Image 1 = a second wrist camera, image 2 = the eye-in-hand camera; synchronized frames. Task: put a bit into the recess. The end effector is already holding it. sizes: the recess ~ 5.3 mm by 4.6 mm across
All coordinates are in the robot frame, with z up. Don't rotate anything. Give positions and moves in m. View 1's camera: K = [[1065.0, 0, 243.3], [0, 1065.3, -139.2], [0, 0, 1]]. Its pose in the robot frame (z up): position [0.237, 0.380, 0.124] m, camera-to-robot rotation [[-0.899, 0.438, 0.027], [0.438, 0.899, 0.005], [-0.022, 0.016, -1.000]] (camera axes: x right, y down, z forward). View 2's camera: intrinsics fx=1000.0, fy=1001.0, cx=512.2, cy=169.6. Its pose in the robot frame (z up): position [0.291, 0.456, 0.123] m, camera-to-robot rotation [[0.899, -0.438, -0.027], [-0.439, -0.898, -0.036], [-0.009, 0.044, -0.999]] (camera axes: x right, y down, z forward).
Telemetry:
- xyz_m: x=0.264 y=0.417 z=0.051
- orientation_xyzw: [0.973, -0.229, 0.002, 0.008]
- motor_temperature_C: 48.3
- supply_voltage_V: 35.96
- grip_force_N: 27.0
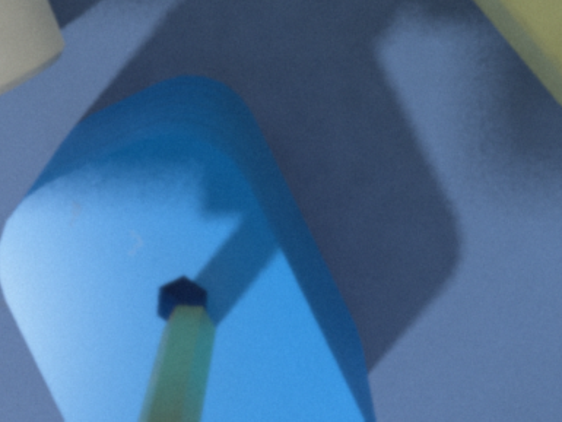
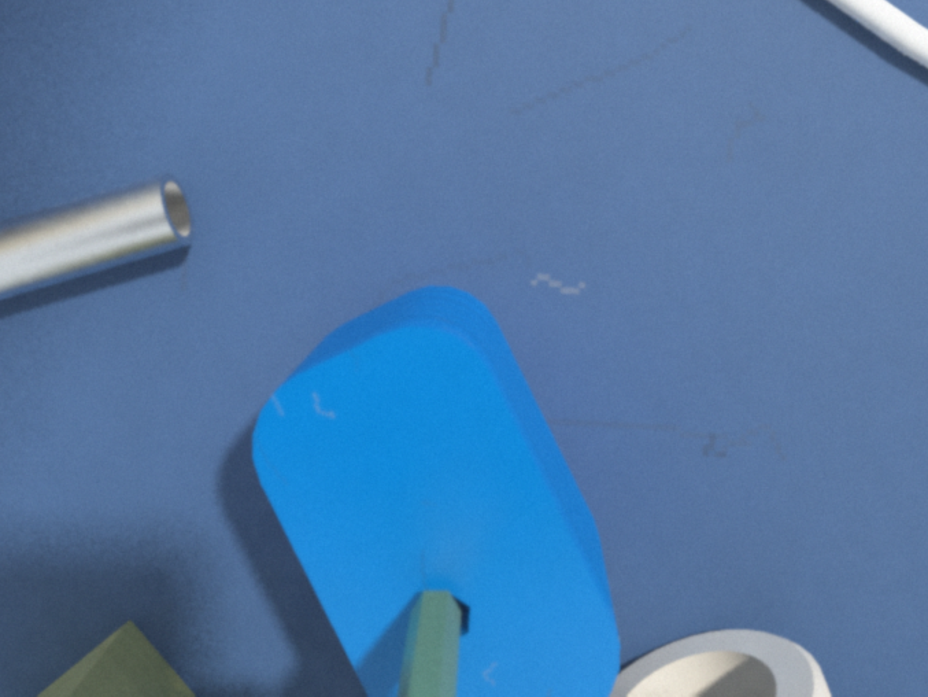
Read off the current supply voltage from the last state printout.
35.96 V
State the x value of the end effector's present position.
0.264
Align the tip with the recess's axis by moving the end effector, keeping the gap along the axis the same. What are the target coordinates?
x=0.264 y=0.415 z=0.051
